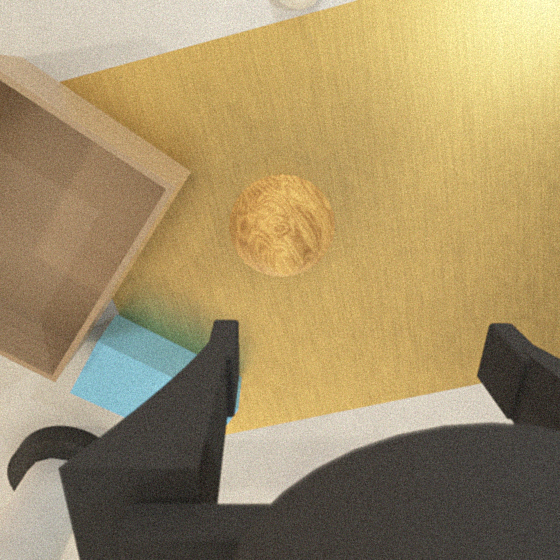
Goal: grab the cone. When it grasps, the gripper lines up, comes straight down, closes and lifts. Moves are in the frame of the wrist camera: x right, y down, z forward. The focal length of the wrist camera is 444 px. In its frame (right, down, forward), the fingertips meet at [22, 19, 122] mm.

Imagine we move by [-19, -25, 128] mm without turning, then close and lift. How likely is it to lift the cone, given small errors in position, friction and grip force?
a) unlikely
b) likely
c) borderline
c

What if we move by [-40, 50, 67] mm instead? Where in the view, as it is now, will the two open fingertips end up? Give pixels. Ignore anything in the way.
[160, 442] and [318, 443]

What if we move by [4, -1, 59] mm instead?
[261, 323] and [425, 325]
